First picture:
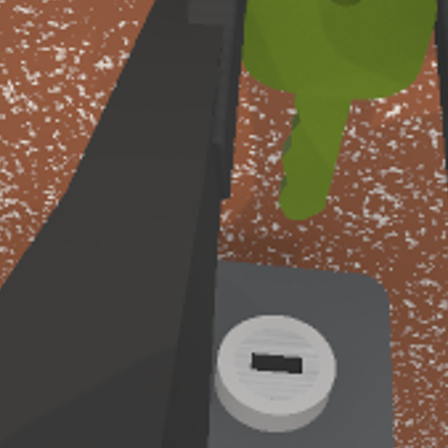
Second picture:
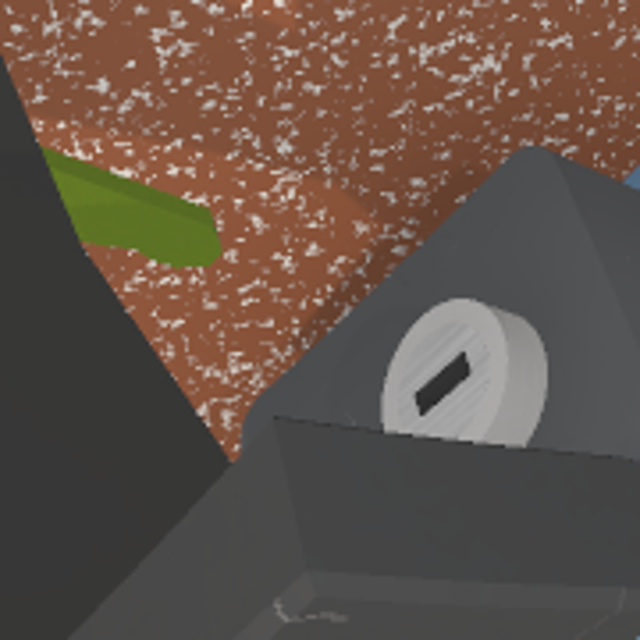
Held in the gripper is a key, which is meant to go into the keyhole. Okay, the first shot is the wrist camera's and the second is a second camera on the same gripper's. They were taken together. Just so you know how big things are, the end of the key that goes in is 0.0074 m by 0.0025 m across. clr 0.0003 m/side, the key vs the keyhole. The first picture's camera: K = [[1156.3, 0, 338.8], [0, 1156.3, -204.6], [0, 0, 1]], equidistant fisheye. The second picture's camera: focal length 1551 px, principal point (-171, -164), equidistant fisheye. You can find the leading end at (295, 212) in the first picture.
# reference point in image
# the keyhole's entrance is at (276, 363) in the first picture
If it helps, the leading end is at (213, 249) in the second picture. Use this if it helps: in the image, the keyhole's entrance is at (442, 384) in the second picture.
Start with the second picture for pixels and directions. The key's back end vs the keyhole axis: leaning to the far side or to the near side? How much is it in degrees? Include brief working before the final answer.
Leading end at (213, 249)
10 mm back along its center line: (131, 220)
If it were straight, that would be at (131, 220)
The difference has a component of 0.5 px to the near side
At about 5.11 px/mm, that's 0.5 / 5.11 = 0.1 mm
Its back end leans asin(0.1 / 10) = 1° that way, so its leading end points to the far side
Final answer: Near side, 1°

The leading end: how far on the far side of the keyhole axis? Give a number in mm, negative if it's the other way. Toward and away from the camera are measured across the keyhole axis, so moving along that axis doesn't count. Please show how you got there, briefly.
The second picture: leading end at (213, 249), keyhole at (442, 384)
The first picture: leading end at (295, 212), keyhole at (276, 363)
Let g be the gap along the axis, d the offset away from the second picture's camera, and s the offset downward in the second picture
s ≈ -5.6 mm
In the second picture it looks 25.8 mm out along the axis: 0.74 g + 0.67 d + 0.02 s = 25.8
In the first picture it looks -2.3 mm across the axis (right is positive): -0.77 d - 0.64 s = -2.3
Solving: g = 28.1 mm, d = 7.6 mm
Final answer: +7.6

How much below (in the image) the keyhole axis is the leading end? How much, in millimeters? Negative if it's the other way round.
-5.6
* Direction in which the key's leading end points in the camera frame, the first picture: [-0.16, 0.83, 0.53]
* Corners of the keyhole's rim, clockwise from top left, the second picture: (413, 394), (464, 349), (472, 373), (420, 418)
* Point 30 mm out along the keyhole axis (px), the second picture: (218, 313)
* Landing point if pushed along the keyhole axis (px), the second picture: (415, 319)
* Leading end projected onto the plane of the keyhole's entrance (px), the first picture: (273, 313)
